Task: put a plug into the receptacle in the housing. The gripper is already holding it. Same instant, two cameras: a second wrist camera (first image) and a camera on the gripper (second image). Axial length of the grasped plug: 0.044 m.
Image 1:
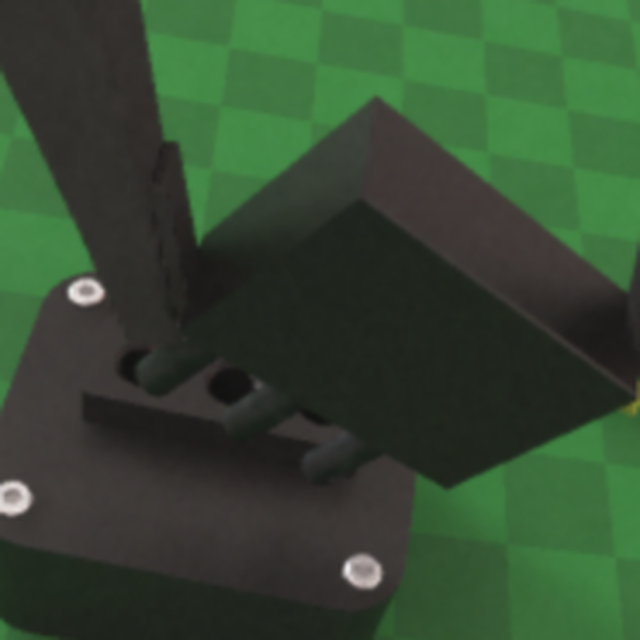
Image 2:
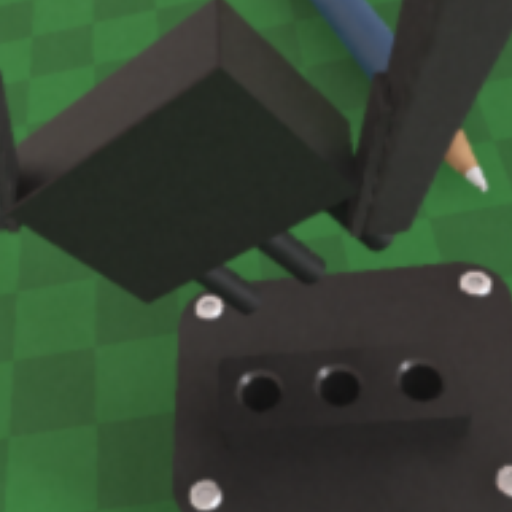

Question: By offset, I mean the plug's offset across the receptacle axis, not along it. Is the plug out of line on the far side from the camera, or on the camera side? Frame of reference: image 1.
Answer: On the camera side, 14 mm.

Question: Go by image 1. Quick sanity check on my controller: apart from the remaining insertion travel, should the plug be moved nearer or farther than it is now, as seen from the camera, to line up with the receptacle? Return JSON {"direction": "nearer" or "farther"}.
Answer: {"direction": "farther"}

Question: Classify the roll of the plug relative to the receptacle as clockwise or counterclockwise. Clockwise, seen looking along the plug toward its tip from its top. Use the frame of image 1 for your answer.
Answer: counterclockwise

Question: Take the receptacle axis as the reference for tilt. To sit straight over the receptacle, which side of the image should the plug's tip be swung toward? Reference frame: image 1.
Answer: Right

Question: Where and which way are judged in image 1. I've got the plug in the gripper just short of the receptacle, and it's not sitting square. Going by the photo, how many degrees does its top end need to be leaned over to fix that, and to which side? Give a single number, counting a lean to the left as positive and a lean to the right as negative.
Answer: 30.4°
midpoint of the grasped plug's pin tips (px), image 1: [239, 425]
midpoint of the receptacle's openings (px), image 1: [233, 383]
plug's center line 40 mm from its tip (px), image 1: [487, 271]
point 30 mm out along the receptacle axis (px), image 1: [262, 226]
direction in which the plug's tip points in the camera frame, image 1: [-0.67, 0.38, 0.64]
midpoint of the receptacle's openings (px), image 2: [339, 385]
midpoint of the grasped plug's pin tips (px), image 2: [312, 271]
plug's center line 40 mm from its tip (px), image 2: [126, 125]
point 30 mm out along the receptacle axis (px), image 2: [321, 267]
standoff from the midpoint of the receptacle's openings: 11 mm
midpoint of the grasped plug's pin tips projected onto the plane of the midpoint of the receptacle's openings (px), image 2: [319, 311]
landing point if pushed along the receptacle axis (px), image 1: [229, 473]
